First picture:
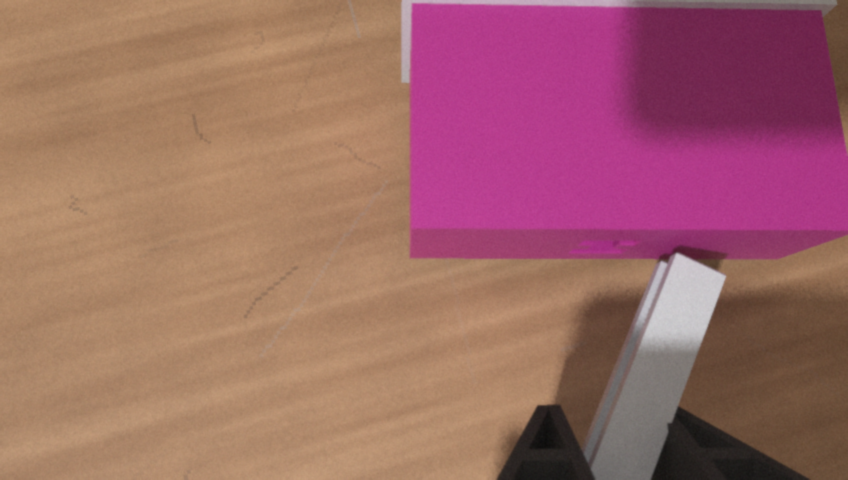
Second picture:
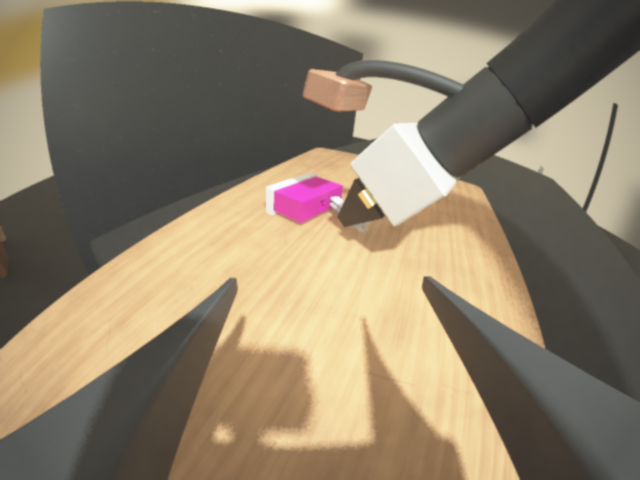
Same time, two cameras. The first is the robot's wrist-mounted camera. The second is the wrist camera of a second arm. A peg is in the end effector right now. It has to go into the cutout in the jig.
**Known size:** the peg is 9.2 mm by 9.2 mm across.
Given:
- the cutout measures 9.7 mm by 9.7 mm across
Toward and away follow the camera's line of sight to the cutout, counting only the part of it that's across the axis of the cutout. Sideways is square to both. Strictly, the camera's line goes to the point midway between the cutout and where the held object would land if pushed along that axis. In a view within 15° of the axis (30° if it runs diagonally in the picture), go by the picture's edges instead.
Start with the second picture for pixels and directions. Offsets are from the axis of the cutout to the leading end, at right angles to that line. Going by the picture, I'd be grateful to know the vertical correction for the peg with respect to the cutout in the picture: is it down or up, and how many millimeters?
Down, 8.1 mm
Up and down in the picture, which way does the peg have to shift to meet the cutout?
Down
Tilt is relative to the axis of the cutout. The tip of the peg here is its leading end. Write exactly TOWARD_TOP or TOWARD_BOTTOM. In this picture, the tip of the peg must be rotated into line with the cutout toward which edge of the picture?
TOWARD_BOTTOM
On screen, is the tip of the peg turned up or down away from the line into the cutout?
up
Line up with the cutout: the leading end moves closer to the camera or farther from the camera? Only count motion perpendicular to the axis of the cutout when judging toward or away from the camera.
closer
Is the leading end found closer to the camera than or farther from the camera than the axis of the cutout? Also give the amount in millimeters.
12.9 mm farther
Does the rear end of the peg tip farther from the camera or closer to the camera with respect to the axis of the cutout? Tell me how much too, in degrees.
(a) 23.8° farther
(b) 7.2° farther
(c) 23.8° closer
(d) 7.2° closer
c
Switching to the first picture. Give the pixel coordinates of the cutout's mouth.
(603, 247)
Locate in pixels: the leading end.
(690, 268)
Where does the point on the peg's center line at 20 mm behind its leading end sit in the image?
(651, 368)
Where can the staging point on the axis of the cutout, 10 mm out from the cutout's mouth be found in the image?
(607, 301)
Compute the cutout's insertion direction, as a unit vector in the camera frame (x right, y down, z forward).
[0.00, -0.97, 0.24]
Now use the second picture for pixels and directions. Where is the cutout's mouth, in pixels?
(322, 204)
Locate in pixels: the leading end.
(333, 200)
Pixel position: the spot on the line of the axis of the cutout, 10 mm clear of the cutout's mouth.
(330, 207)
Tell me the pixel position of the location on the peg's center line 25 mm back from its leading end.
(345, 210)
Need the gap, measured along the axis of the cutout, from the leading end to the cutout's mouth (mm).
4.1
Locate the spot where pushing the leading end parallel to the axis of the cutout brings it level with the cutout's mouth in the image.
(330, 199)
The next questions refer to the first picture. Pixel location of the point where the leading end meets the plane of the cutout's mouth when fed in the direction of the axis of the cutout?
(687, 246)
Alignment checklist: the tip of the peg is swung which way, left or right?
right
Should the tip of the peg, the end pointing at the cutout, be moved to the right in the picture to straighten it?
No
